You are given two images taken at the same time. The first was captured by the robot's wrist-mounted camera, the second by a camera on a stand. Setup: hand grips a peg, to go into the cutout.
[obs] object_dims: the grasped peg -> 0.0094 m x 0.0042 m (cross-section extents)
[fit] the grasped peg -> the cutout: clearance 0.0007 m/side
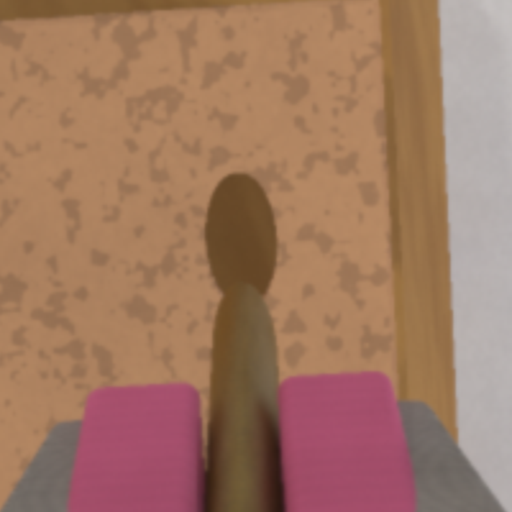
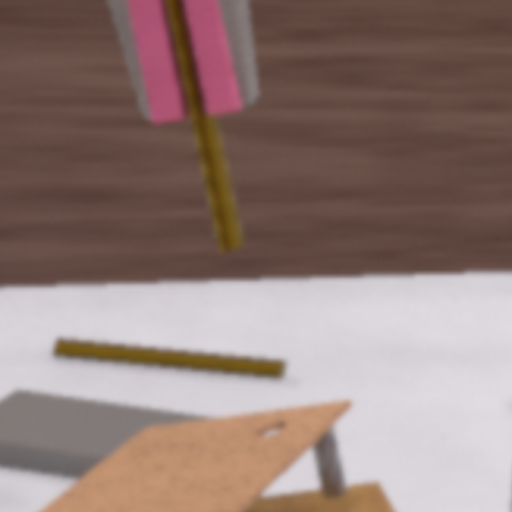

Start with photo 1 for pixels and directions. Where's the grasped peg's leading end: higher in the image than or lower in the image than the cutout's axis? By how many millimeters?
0.5 mm lower
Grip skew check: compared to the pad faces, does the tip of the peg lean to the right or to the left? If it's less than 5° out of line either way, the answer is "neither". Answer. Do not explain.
neither
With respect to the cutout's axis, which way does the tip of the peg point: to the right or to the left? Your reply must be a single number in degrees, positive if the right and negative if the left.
0.2
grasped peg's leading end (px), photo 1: x=245, y=352
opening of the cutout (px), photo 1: x=241, y=241
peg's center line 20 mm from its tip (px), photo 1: x=244, y=430
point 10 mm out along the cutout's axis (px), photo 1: x=241, y=266
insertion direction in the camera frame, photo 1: [0.04, -0.24, 0.97]
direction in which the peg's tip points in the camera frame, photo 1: [0.04, -0.24, 0.97]
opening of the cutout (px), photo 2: x=270, y=429
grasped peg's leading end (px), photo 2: x=232, y=247
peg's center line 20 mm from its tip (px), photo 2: x=209, y=143
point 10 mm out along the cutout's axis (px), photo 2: x=260, y=378
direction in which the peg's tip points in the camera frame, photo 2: [0.18, 0.95, 0.24]
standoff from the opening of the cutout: 35.8 mm
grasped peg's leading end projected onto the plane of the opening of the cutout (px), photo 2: x=270, y=429
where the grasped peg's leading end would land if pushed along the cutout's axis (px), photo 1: x=243, y=247
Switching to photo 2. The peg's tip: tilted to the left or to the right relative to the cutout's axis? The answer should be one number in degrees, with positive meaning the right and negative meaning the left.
0.2
